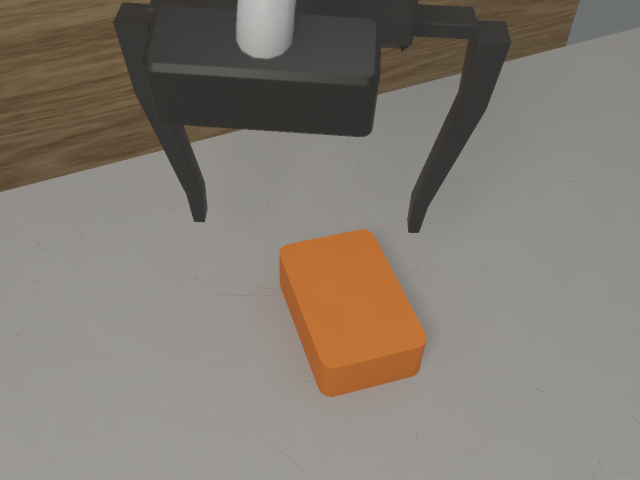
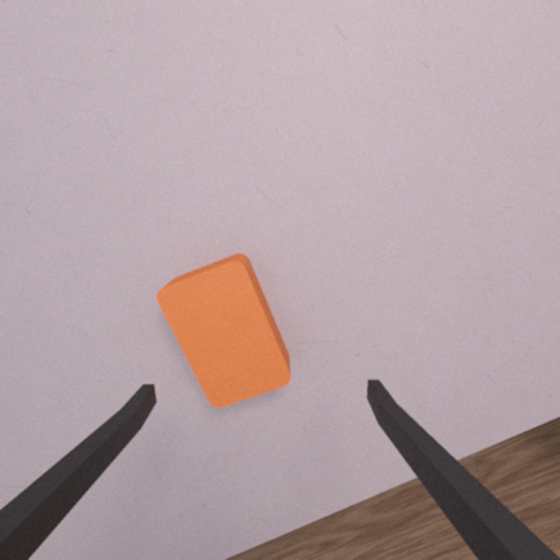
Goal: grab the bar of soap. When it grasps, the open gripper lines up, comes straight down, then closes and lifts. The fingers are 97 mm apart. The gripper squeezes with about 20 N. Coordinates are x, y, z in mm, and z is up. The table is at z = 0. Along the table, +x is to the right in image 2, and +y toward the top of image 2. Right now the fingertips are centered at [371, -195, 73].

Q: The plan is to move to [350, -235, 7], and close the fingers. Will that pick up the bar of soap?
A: No.

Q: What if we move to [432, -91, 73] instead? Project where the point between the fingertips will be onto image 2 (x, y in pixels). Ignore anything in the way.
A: [420, 148]

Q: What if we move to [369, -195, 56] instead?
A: [259, 371]

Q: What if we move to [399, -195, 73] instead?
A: [323, 390]

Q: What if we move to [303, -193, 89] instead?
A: [94, 412]

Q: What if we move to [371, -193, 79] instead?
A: [260, 395]

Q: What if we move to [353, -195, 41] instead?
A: [232, 356]

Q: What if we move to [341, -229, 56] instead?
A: [209, 428]

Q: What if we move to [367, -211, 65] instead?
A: [256, 410]
